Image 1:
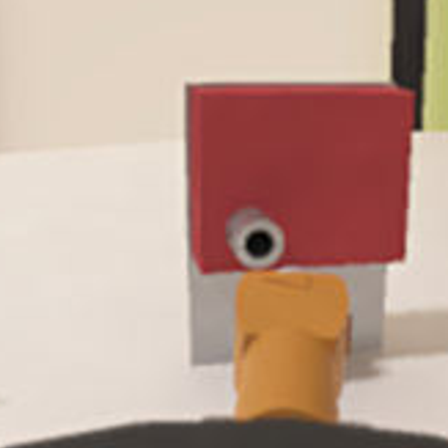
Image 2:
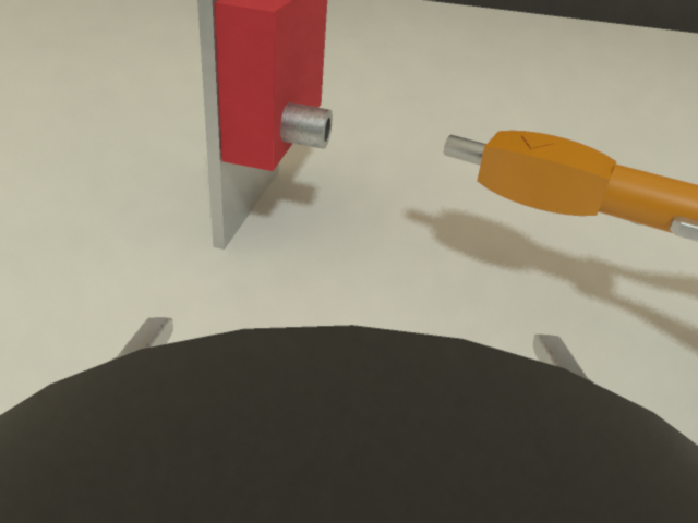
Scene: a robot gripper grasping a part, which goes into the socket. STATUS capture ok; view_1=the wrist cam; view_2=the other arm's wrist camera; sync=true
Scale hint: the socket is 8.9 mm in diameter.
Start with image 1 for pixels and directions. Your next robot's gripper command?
Swing the part's rear end 15 deg right, pivoting on its tip. Move the part 1.6 mm right and 3.2 mm down in the image. Then guide it straight in.
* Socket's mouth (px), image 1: (259, 244)
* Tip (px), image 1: (292, 281)
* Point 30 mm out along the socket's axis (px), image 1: (284, 274)
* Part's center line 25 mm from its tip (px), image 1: (291, 314)
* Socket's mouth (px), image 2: (327, 129)
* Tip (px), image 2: (447, 145)
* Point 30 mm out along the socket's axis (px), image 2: (406, 143)
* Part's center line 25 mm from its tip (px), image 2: (515, 163)
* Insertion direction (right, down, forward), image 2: [-0.97, -0.20, 0.13]
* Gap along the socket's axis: 45.0 mm
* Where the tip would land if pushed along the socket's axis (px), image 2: (326, 123)
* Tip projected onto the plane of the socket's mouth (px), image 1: (253, 234)
